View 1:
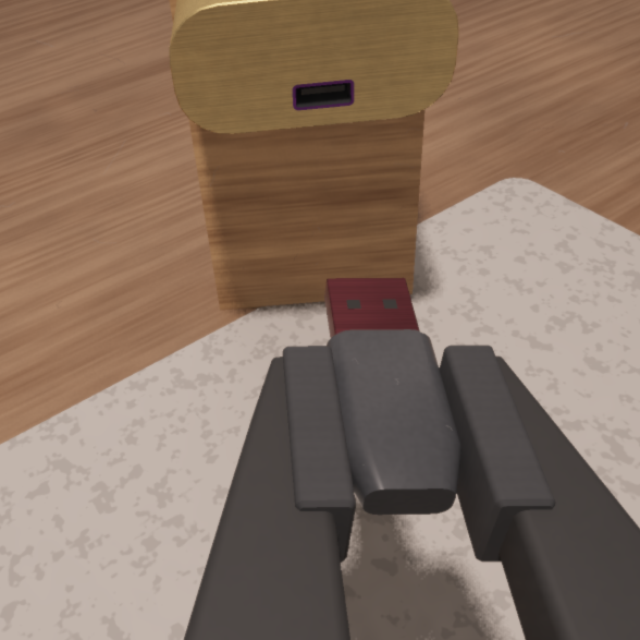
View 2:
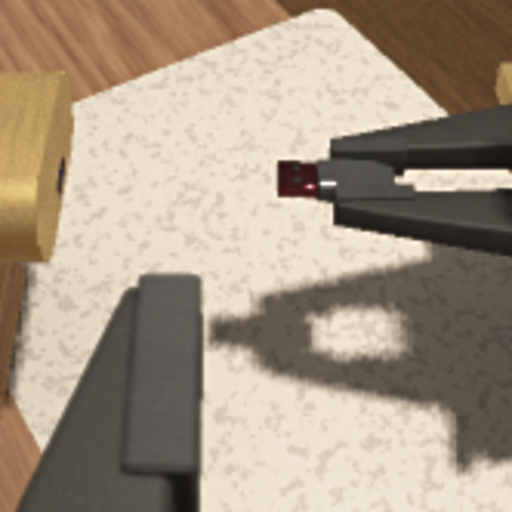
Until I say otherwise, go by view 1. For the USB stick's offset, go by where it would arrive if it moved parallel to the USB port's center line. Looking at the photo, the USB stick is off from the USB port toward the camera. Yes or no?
Yes
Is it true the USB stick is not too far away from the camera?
Yes
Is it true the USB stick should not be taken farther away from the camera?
No
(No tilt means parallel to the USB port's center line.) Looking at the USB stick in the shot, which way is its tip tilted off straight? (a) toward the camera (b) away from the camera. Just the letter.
a
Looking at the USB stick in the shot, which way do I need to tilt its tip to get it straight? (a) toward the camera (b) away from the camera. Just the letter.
b
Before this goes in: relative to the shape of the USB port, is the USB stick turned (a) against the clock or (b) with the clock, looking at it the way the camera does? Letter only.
b
